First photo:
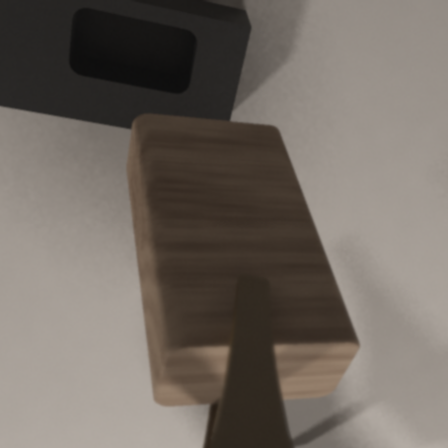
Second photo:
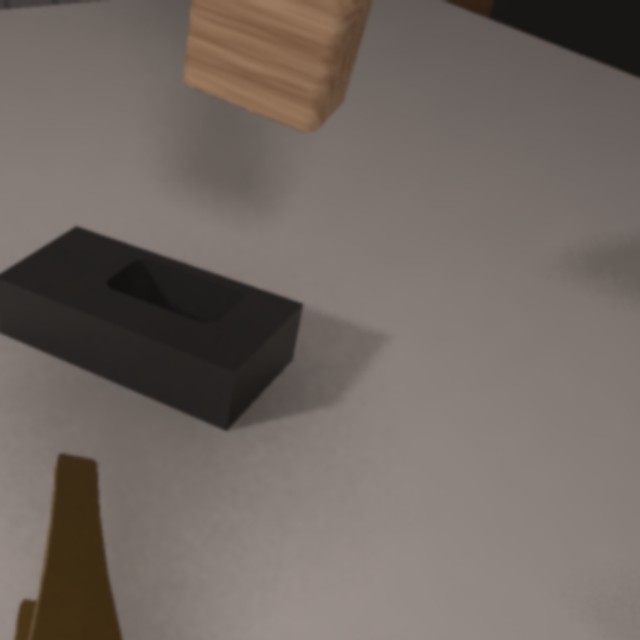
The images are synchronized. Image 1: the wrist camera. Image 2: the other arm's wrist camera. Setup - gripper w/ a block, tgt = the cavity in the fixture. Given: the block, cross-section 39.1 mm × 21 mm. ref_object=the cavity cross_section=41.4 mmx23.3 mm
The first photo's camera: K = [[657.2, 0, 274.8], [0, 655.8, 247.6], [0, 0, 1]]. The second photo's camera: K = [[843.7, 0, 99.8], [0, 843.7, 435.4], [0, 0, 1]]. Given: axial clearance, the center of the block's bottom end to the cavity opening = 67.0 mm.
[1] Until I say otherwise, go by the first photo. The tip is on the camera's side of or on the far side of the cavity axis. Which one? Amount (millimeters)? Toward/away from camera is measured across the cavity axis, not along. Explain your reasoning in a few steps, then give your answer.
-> The first photo: tip at [203, 150], cavity at [133, 52]
The second photo: tip at [262, 90], cavity at [173, 289]
Let g be the gap along the axis, d the offset away from the first photo's camera, and s the offset to the right in the first photo
s ≈ 21.6 mm
In the first photo it looks 20.7 mm out along the axis: 0.32 g + 0.94 d - 0.14 s = 20.7
In the second photo it looks 52.2 mm out along the axis: 0.86 g - 0.47 d - 0.19 s = 52.2
Solving: g = 66.8 mm, d = 2.5 mm
Answer: far side, 2.5 mm

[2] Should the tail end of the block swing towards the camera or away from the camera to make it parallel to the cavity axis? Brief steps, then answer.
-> Tip at [203, 150]
30 mm back along its center line: [223, 230]
If it were straight, that would be at [208, 208]
The difference has a component of 22.8 px away from the camera
At about 3.66 px/mm, that's 22.8 / 3.66 = 6.2 mm
Its tail end leans asin(6.2 / 30) = 12° that way, so its tip points towards the camera
Answer: towards

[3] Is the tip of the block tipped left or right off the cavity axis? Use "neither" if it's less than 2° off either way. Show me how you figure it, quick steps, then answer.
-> Tip at [203, 150]
30 mm back along its center line: [223, 230]
If it were straight, that would be at [208, 208]
The difference has a component of 17.0 px right
At about 4.31 px/mm, that's 17.0 / 4.31 = 3.9 mm
Its tail end leans asin(3.9 / 30) = 7° that way, so its tip points left
Answer: left
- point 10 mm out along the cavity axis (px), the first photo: [131, 62]
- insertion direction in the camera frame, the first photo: [-0.12, -0.57, 0.82]
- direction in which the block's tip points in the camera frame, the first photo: [-0.22, -0.72, 0.65]
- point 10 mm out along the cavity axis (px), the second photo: [175, 261]
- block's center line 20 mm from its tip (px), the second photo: [277, 14]
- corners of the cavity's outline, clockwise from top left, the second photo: [100, 284], [140, 256], [248, 294], [211, 326]
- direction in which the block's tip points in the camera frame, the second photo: [-0.03, 0.57, 0.82]
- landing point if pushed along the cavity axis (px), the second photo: [233, 310]
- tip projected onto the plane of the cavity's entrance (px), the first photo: [196, 65]

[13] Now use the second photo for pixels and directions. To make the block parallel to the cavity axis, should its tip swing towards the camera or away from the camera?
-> towards
